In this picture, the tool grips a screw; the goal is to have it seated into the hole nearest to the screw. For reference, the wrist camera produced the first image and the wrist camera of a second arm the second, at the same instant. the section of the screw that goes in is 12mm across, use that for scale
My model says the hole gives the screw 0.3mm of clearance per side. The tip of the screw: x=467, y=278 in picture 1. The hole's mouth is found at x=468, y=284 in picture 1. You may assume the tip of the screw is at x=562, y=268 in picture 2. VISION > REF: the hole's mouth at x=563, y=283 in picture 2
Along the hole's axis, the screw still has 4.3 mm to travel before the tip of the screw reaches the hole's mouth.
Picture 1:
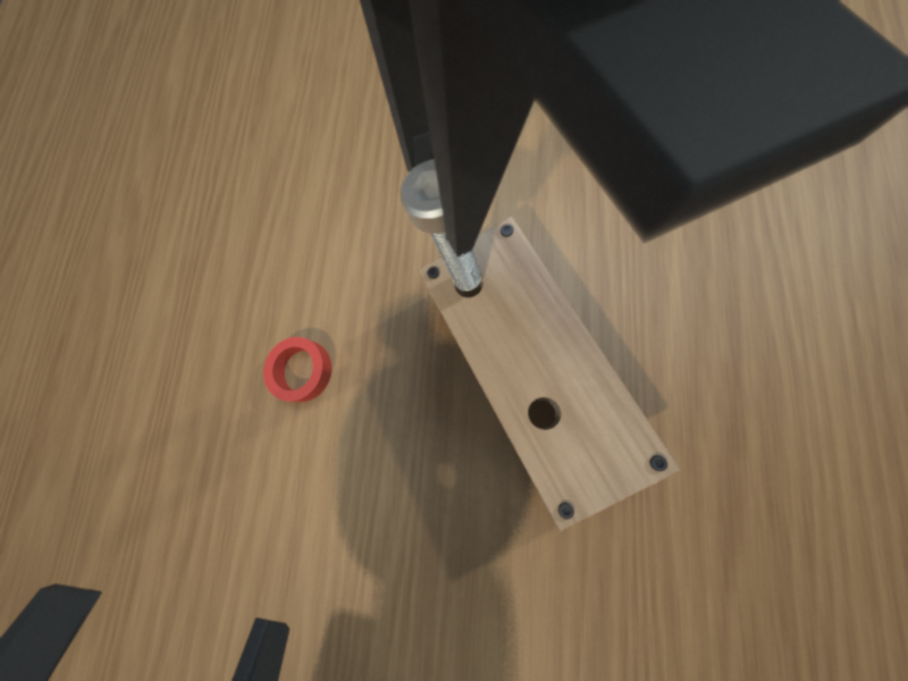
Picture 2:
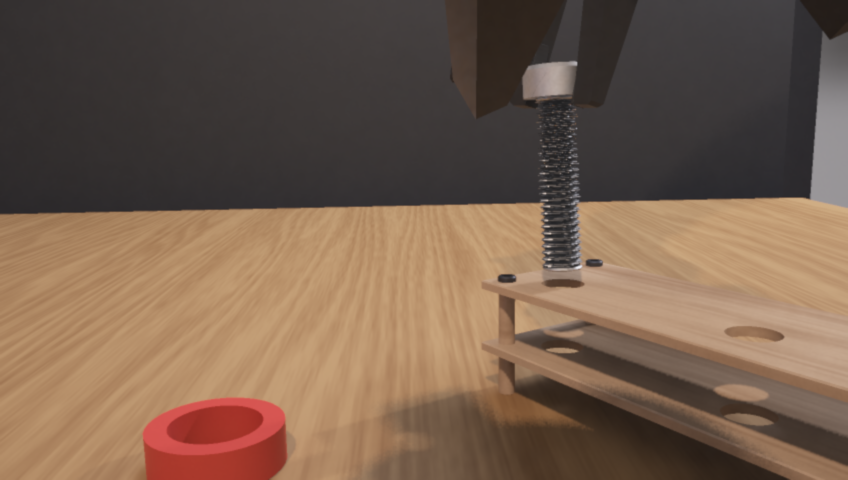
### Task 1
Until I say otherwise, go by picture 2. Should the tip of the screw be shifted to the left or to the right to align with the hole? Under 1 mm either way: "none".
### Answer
none
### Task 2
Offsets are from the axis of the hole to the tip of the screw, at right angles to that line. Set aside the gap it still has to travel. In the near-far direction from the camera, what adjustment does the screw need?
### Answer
Move it nearer the camera.
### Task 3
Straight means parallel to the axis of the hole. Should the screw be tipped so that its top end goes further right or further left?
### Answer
right
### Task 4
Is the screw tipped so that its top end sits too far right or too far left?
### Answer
left
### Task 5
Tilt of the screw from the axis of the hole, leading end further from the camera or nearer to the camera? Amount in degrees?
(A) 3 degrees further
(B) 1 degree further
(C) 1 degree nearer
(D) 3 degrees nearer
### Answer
D
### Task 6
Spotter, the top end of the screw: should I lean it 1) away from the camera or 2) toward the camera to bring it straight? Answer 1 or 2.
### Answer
2
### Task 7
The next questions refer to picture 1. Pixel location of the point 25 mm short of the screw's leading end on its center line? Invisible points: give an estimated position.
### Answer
x=455, y=248
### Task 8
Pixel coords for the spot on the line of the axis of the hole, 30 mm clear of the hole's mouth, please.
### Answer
x=458, y=253
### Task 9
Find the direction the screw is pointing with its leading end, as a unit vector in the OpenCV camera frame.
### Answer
[0.22, 0.26, 0.94]
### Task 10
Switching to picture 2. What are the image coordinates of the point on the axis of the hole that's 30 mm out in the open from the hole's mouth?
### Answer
x=564, y=182
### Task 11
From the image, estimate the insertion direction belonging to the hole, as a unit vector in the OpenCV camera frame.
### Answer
[0.02, 0.98, 0.18]
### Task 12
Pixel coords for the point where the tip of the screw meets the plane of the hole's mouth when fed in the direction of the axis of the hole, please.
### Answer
x=562, y=282
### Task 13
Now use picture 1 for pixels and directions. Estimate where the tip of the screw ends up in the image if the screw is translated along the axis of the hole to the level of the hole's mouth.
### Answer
x=468, y=282
